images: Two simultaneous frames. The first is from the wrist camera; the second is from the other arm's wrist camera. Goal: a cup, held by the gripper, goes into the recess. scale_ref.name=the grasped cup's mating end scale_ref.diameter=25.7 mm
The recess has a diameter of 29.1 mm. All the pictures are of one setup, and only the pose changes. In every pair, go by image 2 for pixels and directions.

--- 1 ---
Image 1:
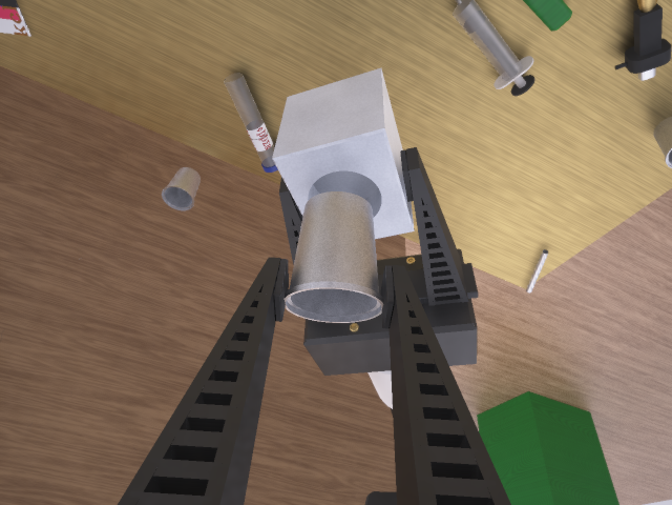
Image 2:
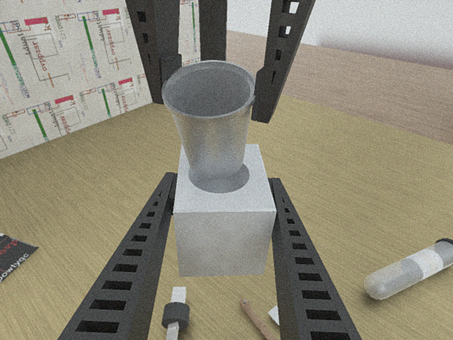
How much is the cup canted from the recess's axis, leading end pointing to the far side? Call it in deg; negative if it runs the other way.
14
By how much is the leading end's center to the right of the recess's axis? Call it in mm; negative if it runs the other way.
-1.6
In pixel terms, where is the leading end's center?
(216, 156)
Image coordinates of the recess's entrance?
(219, 172)
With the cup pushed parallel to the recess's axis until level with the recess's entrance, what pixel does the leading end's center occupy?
(215, 170)
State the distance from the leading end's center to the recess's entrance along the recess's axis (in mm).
7.7

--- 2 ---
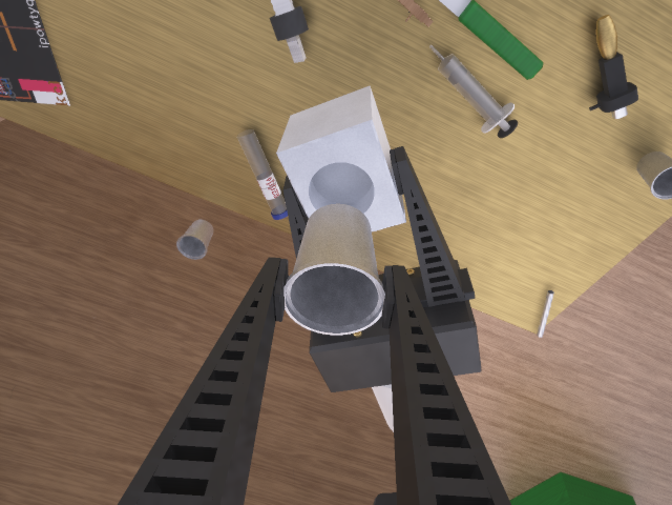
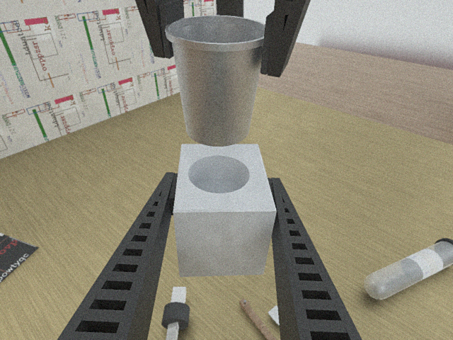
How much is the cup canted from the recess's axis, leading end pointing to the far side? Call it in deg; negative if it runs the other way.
3
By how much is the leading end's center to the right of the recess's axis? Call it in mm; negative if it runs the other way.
-1.1
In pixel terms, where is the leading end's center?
(217, 128)
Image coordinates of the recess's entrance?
(219, 172)
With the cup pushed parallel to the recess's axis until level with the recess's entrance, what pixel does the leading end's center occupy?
(216, 176)
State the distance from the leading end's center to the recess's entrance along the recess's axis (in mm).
25.1

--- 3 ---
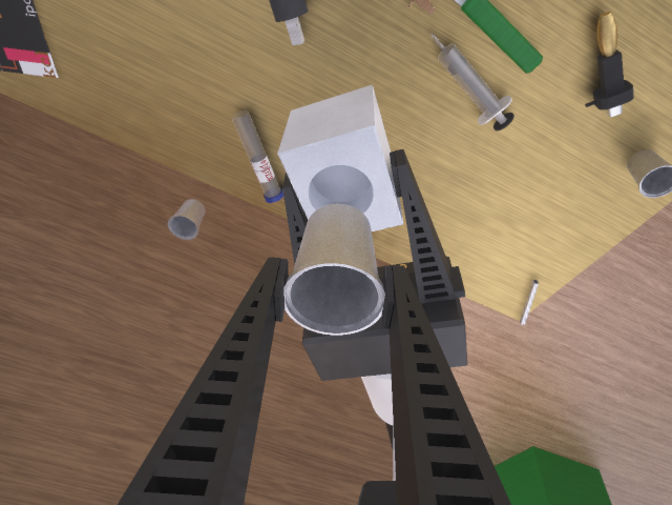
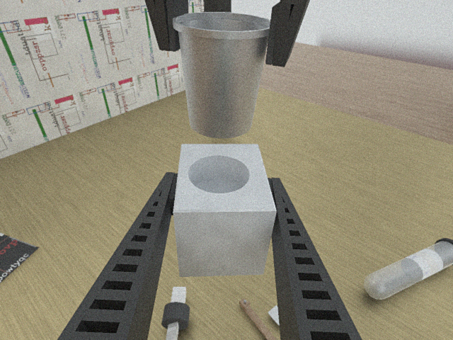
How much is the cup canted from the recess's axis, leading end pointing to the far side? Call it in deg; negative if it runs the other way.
0
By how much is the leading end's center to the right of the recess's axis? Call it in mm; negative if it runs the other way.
0.0
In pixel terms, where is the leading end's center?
(220, 122)
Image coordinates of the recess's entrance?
(219, 172)
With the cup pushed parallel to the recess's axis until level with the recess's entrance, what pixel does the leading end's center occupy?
(219, 172)
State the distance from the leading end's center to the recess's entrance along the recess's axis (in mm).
26.4

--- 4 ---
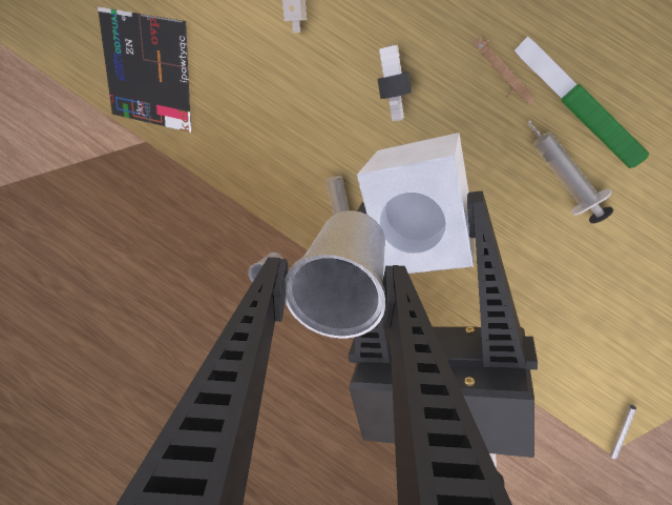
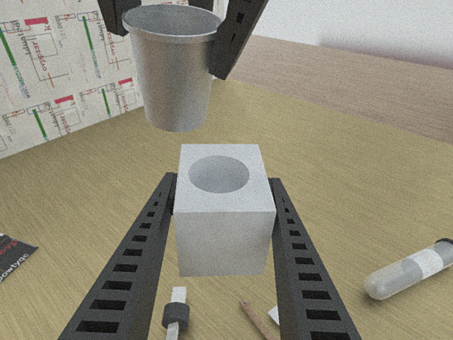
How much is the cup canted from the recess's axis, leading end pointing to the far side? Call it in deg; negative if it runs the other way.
7
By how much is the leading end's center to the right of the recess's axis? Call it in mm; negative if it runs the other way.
-18.5
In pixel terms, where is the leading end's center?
(176, 114)
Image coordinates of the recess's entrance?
(219, 172)
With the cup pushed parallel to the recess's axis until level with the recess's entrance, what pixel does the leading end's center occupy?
(180, 163)
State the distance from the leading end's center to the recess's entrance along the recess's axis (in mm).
26.4
